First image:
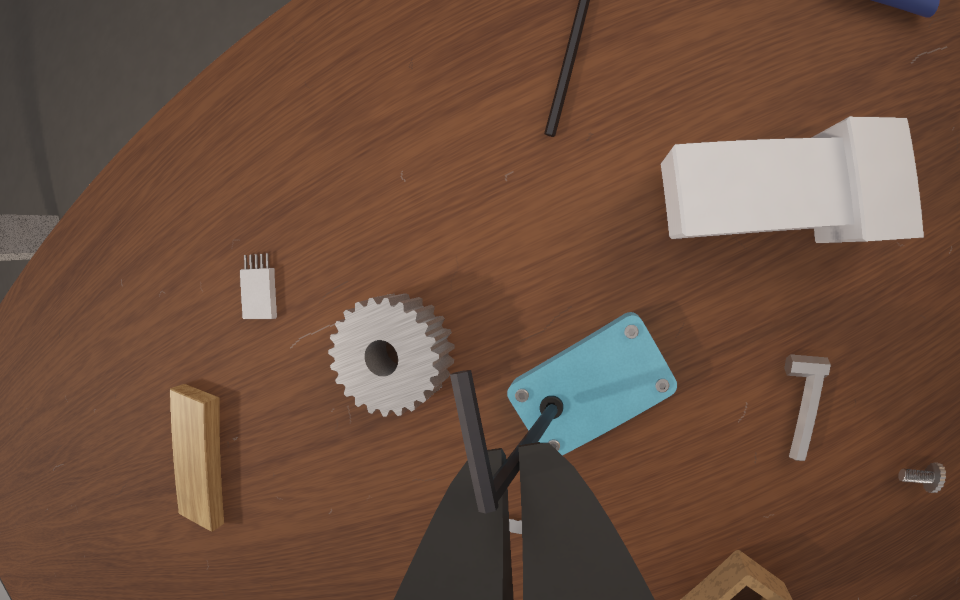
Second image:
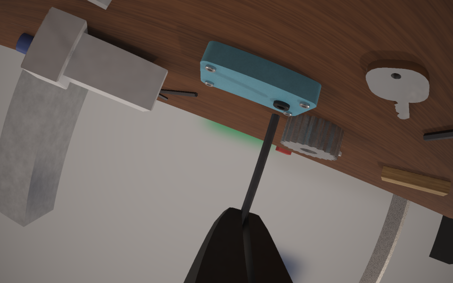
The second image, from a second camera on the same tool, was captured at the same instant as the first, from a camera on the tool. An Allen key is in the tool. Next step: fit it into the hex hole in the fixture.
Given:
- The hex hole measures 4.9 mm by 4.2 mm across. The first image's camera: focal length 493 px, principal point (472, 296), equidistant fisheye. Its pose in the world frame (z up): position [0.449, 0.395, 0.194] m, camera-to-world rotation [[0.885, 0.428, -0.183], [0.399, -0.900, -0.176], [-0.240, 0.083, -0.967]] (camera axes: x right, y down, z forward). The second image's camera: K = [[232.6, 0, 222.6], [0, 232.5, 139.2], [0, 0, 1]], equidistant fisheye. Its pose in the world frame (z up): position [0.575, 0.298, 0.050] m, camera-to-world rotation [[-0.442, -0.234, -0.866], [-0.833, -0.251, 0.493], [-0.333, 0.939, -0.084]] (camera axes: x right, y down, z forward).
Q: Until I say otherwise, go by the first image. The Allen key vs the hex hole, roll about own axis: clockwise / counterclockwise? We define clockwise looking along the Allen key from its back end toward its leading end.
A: clockwise
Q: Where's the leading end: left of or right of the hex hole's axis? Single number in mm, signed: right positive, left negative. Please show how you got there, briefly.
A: Leading end at (552, 409), hex hole at (551, 408)
Gap along the axis ≈ 4.4 mm
Pushed straight in, it lands at (553, 405)
Its miss has a component of 1.1 px right
Scale that way ≈ 2.61 px/mm
Offset = 1.1 / 2.61 = 0.4 mm
Final answer: 0.4
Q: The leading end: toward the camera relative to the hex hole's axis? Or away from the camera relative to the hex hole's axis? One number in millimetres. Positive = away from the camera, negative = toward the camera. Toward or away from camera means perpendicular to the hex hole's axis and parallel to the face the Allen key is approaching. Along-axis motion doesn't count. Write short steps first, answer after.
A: The first image: leading end at (552, 409), hex hole at (551, 408)
The second image: leading end at (276, 114), hex hole at (280, 107)
Let g be the gap along the axis, d the offset away from the first image's camera, and s the offset to the right in the first image
s ≈ 0.4 mm
In the first image it looks 0.2 mm out along the axis: 0.31 g + 0.95 d = 0.2
In the second image it looks 4.3 mm out along the axis: 0.96 g - 0.14 d - 0.25 s = 4.3
Solving: g = 4.4 mm, d = -1.2 mm
Final answer: -1.2
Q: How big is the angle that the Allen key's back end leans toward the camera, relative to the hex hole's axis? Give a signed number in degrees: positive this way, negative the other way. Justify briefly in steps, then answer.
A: Leading end at (552, 409)
50 mm back along its center line: (521, 452)
If it were straight, that would be at (536, 463)
The difference has a component of 5.9 px toward the camera
At about 3.25 px/mm, that's 5.9 / 3.25 = 1.8 mm
Its back end leans asin(1.8 / 50) = 2° that way, so its leading end points away from the camera
Final answer: 2
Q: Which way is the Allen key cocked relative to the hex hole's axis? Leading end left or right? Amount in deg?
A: right, 6°
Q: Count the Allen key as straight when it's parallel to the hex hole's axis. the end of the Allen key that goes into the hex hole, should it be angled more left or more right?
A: left
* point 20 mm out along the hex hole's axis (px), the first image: (546, 426)
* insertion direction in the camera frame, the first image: [0.24, -0.08, 0.97]
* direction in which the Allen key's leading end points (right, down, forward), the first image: [0.32, -0.02, 0.95]
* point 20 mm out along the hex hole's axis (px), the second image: (269, 142)
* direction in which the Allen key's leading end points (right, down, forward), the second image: [0.30, -0.95, -0.01]
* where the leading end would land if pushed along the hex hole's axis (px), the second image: (278, 107)
